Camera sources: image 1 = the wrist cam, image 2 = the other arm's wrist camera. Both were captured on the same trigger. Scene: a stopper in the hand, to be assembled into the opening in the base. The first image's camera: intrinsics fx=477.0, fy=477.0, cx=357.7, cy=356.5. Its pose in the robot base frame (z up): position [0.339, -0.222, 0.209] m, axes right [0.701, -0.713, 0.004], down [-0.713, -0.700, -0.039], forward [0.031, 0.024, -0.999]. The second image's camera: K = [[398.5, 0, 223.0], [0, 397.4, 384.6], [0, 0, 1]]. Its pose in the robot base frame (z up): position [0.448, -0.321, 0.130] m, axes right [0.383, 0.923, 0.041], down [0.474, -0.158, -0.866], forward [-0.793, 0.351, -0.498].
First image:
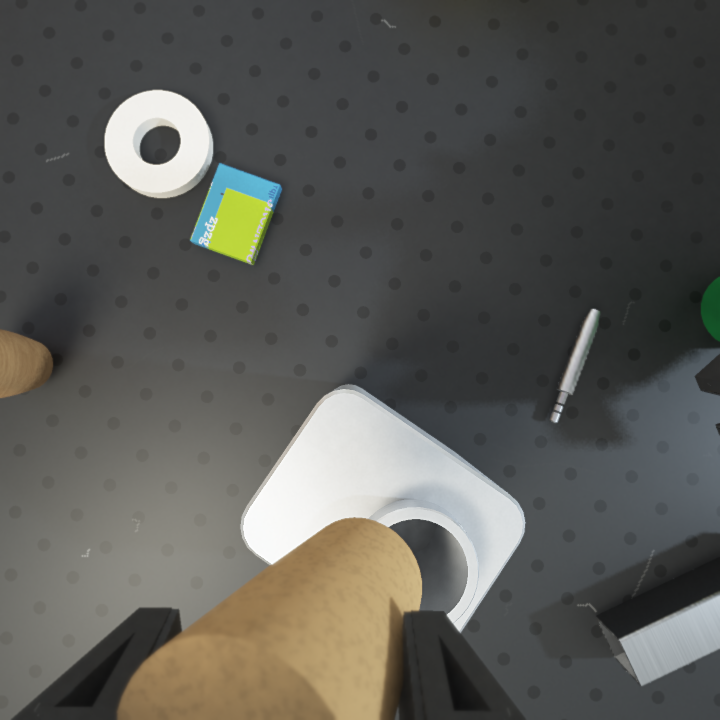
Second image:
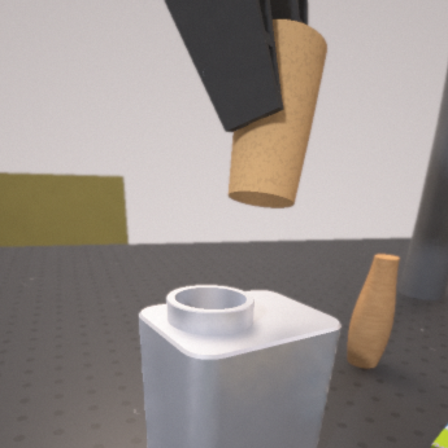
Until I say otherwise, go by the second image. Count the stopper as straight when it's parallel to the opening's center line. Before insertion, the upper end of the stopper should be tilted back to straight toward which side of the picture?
Left
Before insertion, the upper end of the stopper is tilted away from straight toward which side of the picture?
Right
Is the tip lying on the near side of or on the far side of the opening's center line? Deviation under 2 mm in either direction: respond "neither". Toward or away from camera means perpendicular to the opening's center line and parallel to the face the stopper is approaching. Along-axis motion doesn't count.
Far side
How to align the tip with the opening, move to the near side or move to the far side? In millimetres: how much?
9.4 mm to the near side
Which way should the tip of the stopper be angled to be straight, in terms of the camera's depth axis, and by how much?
Away from the camera, 16°
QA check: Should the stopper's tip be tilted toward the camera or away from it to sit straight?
The tip should be tilted 16° away from the camera.
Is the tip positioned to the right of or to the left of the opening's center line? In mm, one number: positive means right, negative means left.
16.2
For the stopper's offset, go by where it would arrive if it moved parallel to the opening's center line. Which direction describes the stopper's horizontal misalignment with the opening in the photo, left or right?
Right
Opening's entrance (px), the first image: [415, 571]
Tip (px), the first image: [360, 579]
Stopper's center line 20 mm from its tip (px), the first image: [322, 636]
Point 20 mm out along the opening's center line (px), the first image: [427, 610]
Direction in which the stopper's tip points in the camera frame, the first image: [0.28, 0.02, 0.96]
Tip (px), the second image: [261, 200]
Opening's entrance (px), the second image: [210, 297]
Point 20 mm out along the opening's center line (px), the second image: [212, 241]
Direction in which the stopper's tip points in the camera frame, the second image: [-0.14, 0.96, 0.24]
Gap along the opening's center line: 32.8 mm
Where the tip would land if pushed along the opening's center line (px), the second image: [253, 292]
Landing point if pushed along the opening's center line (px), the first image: [359, 525]
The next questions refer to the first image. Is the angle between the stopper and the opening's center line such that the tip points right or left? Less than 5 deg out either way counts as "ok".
Right
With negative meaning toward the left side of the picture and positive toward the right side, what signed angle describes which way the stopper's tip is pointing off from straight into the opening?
+17°
